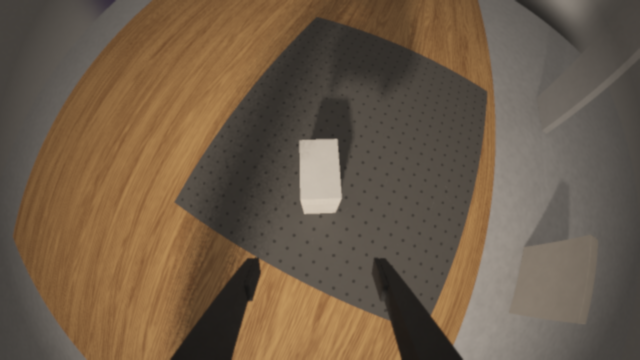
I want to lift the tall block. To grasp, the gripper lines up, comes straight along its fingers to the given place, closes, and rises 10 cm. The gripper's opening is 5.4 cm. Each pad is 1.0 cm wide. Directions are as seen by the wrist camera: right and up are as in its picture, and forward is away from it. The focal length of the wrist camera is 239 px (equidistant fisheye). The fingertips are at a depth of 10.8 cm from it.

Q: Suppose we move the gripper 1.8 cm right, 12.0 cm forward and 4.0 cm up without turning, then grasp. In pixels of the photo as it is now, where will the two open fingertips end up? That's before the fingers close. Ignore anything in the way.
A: (308, 180) and (365, 181)

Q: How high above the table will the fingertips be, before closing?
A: 4.7 cm

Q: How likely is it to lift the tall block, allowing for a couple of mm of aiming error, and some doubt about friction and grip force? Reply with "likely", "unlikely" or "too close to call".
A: unlikely

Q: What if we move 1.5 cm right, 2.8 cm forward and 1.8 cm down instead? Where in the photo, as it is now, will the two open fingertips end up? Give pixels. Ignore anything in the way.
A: (296, 277) and (385, 275)

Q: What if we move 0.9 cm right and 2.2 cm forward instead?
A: (285, 252) and (380, 251)

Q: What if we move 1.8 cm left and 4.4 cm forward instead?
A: (249, 241) and (330, 243)

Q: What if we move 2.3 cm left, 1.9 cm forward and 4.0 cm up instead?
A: (227, 182) and (324, 182)
